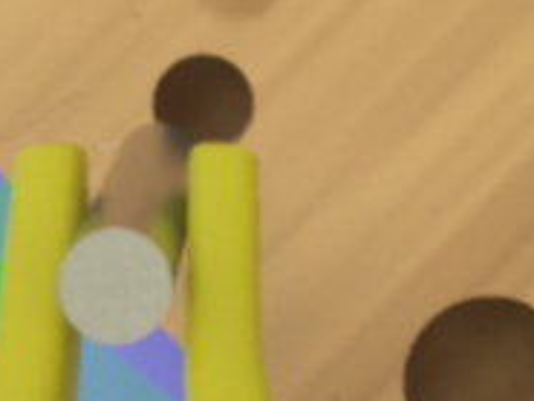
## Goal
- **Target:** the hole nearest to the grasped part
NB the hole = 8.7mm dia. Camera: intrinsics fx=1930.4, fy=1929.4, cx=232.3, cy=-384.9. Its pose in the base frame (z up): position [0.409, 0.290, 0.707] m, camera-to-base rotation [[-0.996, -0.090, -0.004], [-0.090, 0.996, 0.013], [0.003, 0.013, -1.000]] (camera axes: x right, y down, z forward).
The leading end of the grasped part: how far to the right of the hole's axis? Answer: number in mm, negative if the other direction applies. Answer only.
-3.2

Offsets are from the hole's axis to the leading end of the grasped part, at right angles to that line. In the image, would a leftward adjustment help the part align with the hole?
No

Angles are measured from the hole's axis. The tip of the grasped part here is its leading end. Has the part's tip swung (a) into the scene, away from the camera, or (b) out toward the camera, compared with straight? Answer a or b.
a

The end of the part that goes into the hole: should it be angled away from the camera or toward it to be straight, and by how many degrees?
Toward the camera, 4.2°

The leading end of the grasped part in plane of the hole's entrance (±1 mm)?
No

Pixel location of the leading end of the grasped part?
(158, 167)

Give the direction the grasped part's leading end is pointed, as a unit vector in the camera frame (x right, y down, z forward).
[0.04, 0.06, 1.00]

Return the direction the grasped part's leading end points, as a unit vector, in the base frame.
[-0.05, 0.07, -1.00]

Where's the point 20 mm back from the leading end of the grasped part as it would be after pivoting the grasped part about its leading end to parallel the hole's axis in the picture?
(148, 255)

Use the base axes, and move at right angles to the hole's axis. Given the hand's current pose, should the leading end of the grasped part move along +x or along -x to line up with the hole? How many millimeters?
3.2 mm -x

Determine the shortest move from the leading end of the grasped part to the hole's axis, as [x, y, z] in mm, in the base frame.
[-3.2, -2.6, 0.0]

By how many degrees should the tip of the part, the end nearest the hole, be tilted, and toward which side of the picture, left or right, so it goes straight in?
3.0° to the left

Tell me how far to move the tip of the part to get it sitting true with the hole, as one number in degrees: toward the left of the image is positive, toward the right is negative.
3.0°

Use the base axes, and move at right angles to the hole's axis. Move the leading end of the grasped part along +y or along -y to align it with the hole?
-y

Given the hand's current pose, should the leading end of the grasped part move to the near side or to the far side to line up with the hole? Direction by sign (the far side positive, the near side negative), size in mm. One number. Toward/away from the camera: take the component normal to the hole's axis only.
-2.5

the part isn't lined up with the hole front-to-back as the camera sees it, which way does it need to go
forward, toward the camera

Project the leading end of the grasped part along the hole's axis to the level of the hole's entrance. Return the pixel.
(162, 131)

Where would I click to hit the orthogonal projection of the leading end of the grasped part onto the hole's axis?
(201, 139)

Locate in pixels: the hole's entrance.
(203, 104)

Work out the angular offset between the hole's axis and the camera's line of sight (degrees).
15.0

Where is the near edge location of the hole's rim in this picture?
(207, 53)

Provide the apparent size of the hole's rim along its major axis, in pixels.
103

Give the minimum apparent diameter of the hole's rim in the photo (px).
102

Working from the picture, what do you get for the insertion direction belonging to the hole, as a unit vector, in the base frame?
[0.00, 0.00, -1.00]
